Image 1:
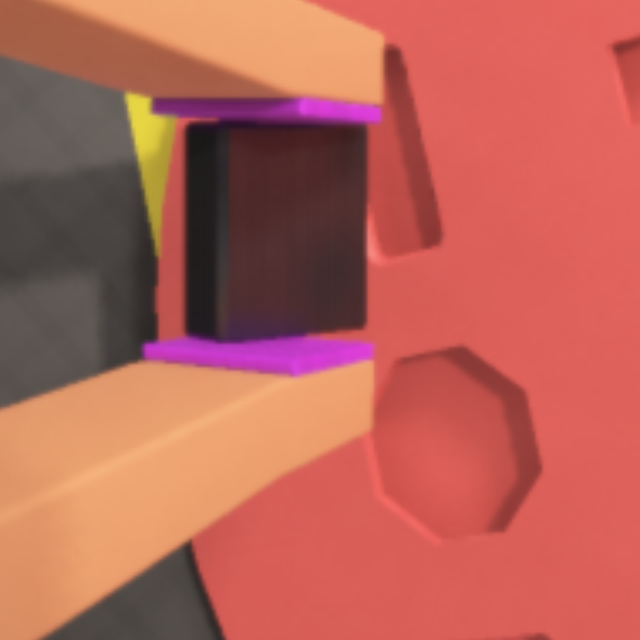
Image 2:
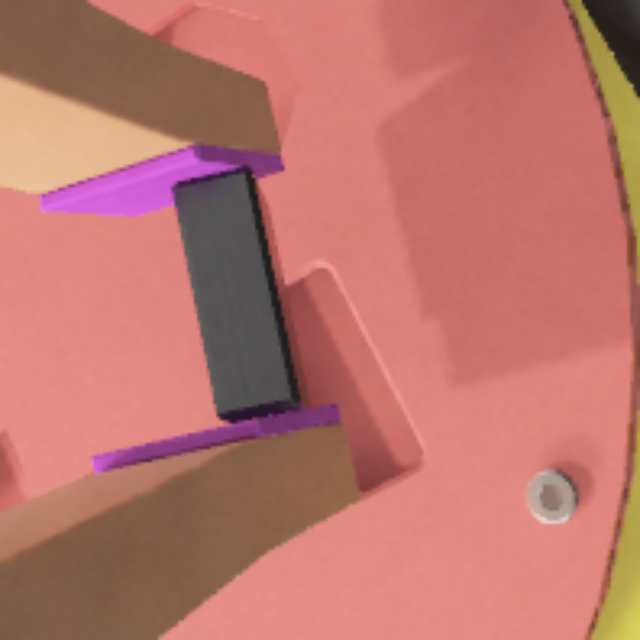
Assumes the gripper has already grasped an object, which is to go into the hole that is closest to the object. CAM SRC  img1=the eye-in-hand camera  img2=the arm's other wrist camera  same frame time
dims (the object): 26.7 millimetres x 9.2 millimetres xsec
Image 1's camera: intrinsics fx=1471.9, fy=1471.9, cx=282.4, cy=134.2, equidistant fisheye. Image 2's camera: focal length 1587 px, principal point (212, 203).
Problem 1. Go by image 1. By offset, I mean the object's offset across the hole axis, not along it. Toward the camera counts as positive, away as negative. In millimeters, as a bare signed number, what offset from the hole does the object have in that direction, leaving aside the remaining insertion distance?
2.9
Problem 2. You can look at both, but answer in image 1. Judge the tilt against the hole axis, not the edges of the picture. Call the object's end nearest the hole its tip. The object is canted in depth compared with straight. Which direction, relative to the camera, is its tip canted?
Toward the camera
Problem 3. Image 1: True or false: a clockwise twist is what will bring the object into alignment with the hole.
False
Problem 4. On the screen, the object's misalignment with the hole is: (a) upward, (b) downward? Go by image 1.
(b) downward
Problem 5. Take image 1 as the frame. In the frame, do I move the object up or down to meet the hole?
up
